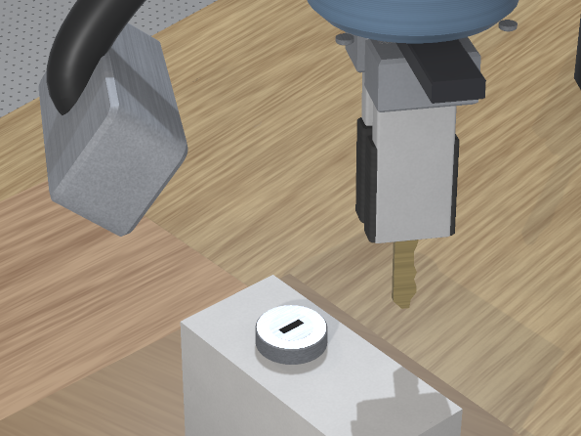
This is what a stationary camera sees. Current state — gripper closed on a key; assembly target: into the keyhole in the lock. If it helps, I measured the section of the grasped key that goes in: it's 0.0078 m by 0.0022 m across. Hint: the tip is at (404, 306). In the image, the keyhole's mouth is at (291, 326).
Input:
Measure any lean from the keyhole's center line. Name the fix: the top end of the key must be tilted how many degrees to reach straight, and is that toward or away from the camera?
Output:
5 degrees toward the camera
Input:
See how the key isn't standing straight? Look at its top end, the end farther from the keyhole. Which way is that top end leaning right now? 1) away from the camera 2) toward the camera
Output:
1
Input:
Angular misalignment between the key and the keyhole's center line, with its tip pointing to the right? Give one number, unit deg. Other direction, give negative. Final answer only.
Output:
1
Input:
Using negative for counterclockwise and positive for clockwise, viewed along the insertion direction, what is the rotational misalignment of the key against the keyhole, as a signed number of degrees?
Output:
+30°
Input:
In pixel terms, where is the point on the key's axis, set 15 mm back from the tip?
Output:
(406, 264)
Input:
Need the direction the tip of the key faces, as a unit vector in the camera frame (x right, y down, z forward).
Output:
[0.04, 0.87, 0.49]
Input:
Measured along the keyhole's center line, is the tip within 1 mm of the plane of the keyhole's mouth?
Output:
No
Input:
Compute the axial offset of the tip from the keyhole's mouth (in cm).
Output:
0.8 cm
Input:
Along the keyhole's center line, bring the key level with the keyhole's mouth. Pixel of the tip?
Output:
(403, 328)
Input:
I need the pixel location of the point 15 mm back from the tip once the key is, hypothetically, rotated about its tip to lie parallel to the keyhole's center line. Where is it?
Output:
(406, 267)
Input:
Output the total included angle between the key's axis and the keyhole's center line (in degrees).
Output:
5°
